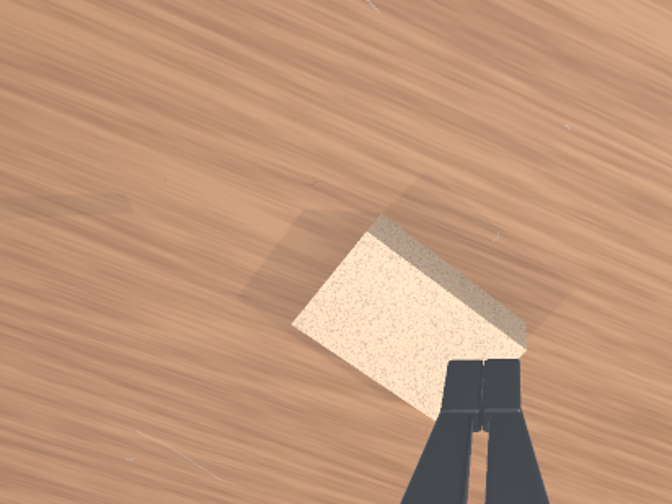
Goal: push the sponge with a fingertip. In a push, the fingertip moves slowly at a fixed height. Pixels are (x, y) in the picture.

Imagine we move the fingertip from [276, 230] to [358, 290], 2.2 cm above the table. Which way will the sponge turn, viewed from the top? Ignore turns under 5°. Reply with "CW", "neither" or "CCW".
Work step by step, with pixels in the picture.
In the picture, it goes mostly right.
The center of mass is at [415, 323]. Projected to the push's height, it's at [412, 331].
The push's line passes through the center of mass.
Pushing right, through the center of mass, slides it with almost no turn.
Answer: neither
